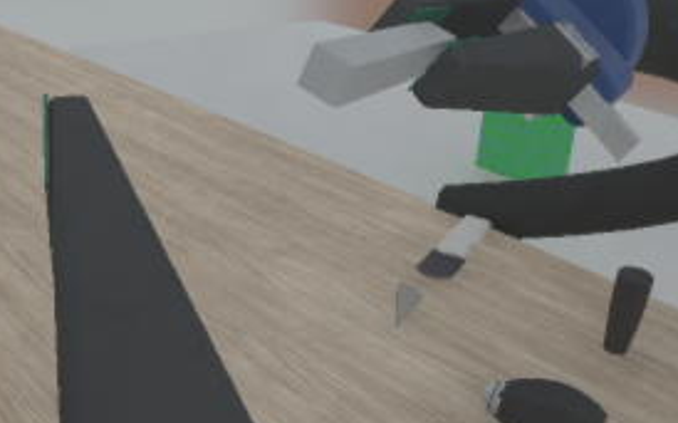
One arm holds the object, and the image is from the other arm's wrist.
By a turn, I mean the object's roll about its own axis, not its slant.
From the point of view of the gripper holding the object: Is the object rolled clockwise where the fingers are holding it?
Yes
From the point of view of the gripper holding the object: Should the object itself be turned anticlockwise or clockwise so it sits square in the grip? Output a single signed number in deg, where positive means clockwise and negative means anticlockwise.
-16.0
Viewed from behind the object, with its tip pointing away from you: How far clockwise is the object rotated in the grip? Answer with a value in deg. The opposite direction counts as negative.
+16.0
